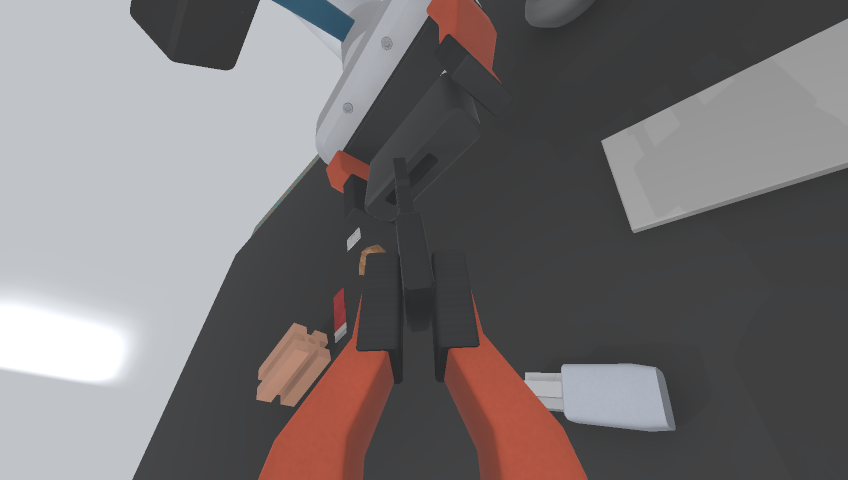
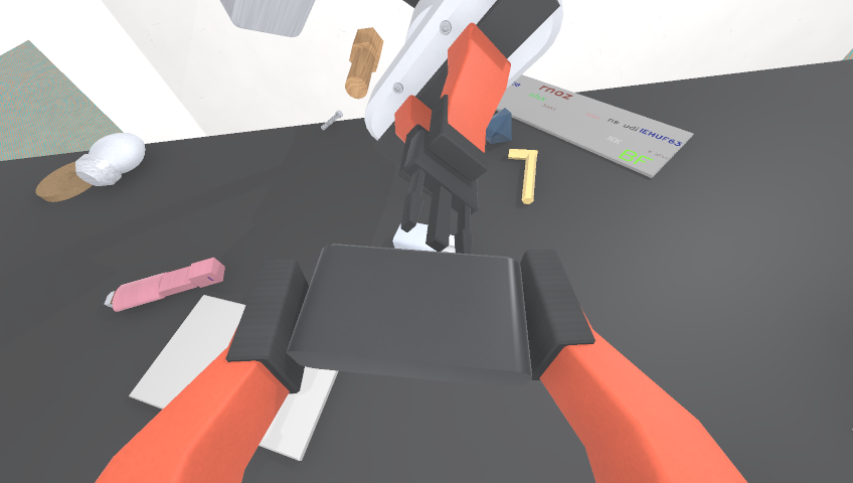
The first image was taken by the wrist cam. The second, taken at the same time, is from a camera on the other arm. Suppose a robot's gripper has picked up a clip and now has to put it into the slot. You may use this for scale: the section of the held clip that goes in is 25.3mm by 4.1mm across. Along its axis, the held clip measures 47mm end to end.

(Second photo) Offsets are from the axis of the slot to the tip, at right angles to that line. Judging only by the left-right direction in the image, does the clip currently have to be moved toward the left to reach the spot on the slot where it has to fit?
Yes
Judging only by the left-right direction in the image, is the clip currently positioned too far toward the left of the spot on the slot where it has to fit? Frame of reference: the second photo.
No
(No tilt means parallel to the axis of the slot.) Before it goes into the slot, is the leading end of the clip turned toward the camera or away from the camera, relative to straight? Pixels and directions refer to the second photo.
toward
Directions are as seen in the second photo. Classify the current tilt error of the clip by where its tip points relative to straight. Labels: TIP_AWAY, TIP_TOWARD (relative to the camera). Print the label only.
TIP_TOWARD
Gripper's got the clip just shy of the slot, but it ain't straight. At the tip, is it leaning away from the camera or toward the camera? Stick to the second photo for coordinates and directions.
Toward
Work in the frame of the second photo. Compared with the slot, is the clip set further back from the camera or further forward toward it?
Further forward
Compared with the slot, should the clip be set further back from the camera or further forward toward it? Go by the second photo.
Further back
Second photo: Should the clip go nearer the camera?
No
